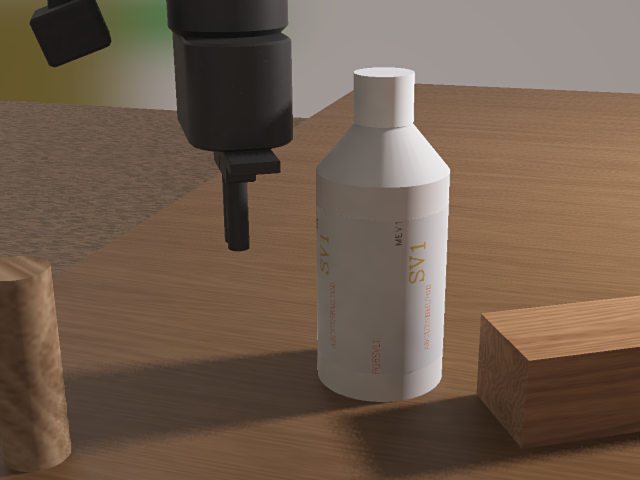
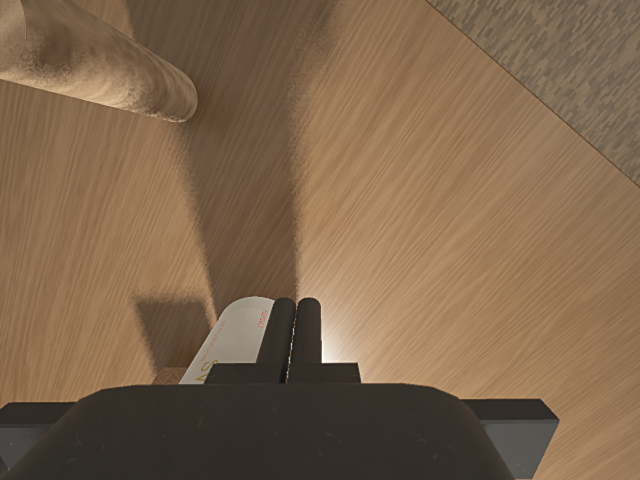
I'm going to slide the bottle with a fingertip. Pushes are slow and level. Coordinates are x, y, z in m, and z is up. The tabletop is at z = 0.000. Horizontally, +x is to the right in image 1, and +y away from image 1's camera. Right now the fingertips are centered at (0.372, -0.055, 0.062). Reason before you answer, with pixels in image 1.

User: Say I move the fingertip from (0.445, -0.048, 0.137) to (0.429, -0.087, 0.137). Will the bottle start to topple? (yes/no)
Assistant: Center of mass: (381, 256)
Path: (380, 96) to (349, 112)
The push is 0.137 m up, and the edge of the base is 0.032 m past the center of mass.
Tipping takes table friction over about 0.2, and most tables have more.
Answer: yes
